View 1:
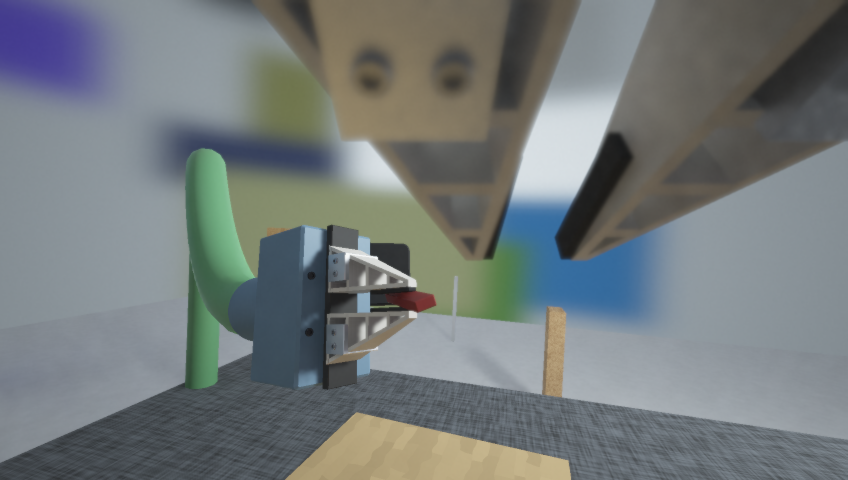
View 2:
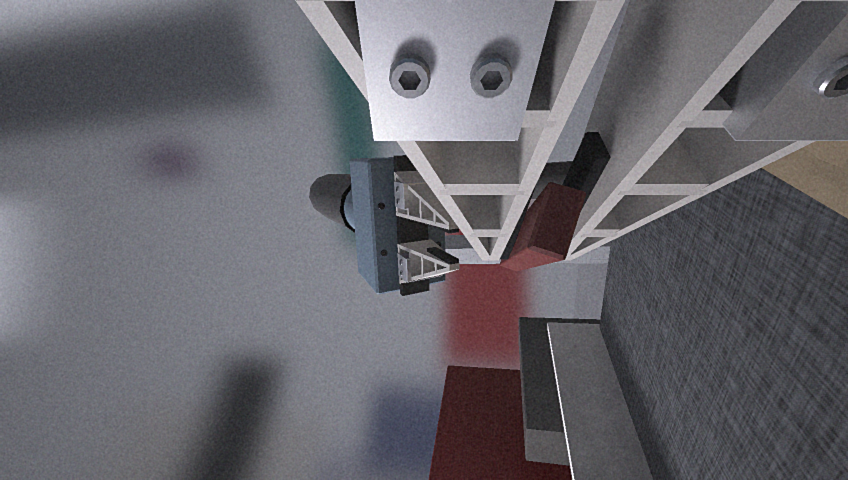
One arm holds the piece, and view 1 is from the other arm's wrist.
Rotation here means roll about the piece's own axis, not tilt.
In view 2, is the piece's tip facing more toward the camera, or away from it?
away

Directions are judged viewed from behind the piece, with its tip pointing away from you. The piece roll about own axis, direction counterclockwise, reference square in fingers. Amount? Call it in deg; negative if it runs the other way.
-19
